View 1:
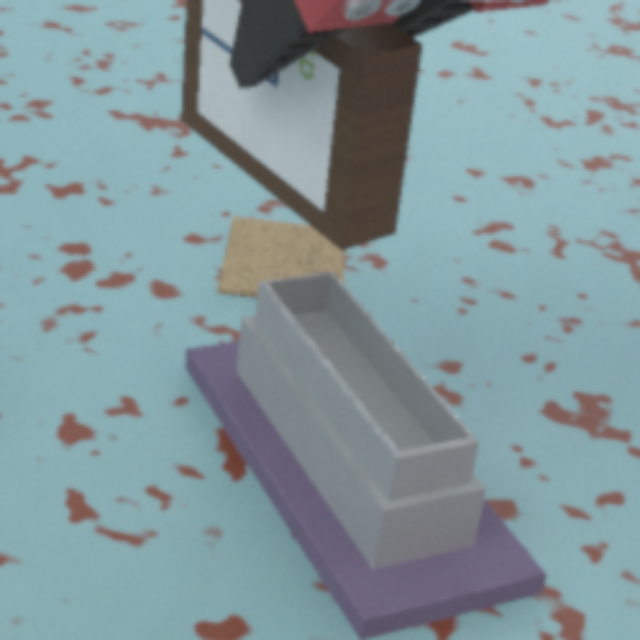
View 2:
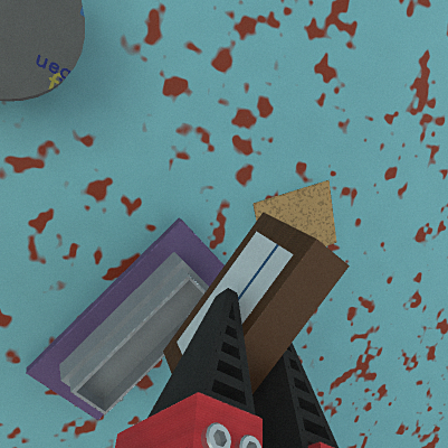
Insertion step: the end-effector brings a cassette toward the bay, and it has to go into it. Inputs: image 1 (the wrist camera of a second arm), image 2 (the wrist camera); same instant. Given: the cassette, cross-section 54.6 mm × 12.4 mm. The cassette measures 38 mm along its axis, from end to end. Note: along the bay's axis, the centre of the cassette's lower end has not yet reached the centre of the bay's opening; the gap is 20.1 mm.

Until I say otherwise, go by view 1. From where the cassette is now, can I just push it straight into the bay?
Not yet. Swing the cassette's rear end 3 deg to the far side, pivoting on its leading end. Turn it 11 deg clockwise, as seen from its rear end. Move the cassette 19 mm right and 28 mm to the near side. Then slide it straight in.
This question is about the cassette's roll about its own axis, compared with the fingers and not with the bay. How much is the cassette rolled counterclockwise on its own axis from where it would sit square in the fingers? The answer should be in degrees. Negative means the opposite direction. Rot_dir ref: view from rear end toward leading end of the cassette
-2
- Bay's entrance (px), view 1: (361, 354)
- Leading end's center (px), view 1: (282, 175)
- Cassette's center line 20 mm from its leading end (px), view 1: (291, 80)
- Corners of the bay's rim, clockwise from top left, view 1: (267, 282), (330, 274), (470, 437), (399, 451)
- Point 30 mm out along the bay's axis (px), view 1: (384, 209)
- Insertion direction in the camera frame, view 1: [-0.12, 0.85, 0.51]
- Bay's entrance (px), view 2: (146, 346)
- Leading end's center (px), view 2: (226, 292)
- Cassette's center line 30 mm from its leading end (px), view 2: (258, 328)
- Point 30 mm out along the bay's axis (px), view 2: (165, 387)
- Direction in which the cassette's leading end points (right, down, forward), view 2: [-0.33, -0.36, 0.88]
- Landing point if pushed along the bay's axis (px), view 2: (207, 274)
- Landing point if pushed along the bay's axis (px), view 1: (272, 265)
